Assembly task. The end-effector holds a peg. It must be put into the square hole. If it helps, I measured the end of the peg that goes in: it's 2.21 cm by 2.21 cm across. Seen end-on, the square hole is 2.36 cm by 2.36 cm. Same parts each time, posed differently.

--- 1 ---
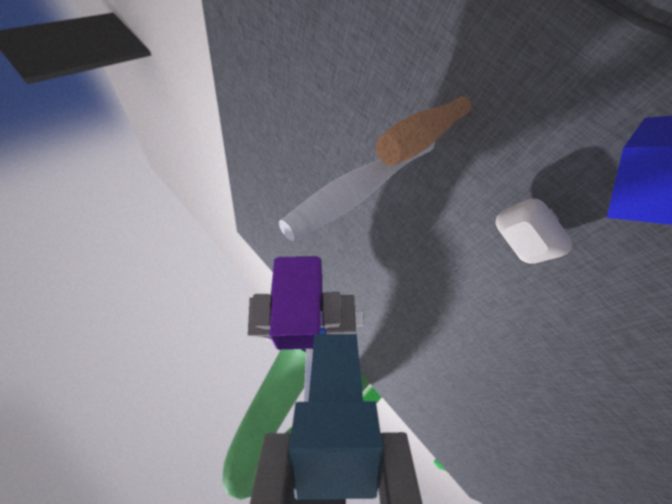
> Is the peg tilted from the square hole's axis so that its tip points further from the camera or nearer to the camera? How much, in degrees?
Further, 29.3°

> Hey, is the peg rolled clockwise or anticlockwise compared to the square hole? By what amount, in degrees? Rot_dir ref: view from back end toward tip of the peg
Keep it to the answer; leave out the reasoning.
0.0°

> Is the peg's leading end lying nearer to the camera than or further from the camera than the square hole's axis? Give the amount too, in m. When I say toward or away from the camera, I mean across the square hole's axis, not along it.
Nearer, 0.004 m
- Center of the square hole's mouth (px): (296, 342)
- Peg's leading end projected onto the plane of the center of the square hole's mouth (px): (335, 339)
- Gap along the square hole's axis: 0.006 m

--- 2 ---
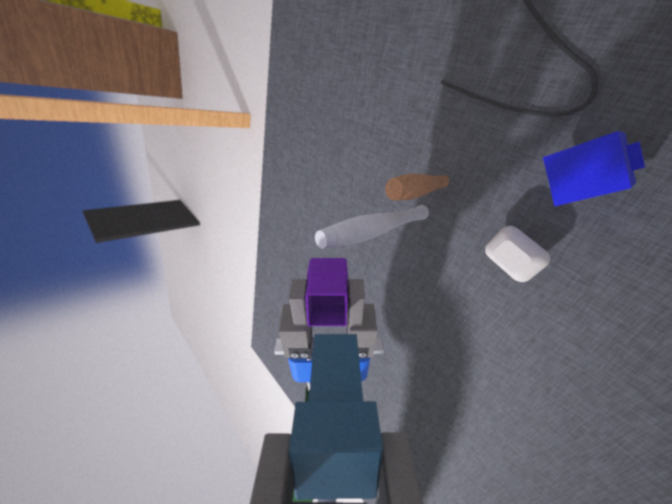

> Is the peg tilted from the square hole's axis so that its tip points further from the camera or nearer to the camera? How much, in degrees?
0.0°

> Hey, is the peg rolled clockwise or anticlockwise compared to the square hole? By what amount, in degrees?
0.0°

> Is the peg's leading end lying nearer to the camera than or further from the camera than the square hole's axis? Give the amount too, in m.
0.000 m
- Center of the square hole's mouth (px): (326, 310)
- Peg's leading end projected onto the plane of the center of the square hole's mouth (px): (335, 311)
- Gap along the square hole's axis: 0.035 m

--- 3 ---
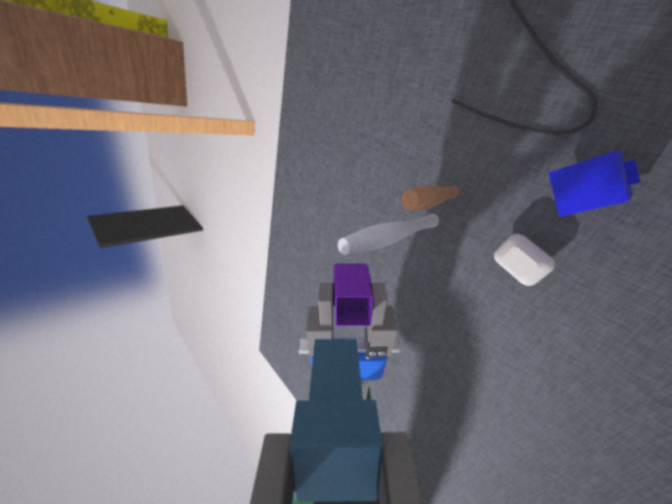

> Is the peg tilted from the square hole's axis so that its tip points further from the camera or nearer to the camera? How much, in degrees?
Further, 3.4°

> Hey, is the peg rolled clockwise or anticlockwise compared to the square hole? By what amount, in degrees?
0.0°

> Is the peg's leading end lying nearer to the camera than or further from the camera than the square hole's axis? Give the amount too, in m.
Nearer, 0.007 m
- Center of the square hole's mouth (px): (353, 311)
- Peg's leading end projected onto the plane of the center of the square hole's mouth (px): (335, 303)
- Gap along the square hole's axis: 0.050 m
